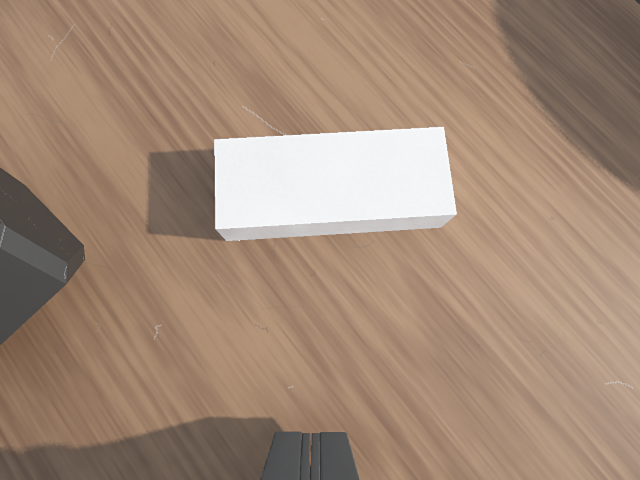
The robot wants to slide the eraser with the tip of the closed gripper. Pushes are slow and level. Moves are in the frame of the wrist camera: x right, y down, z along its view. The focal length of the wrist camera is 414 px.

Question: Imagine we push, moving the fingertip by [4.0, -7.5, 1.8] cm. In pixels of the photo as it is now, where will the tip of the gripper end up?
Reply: [458, 151]

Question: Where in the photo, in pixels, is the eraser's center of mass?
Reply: [332, 185]

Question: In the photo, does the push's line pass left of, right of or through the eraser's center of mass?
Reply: Right of it

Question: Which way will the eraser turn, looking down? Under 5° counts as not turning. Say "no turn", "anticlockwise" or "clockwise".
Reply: anticlockwise
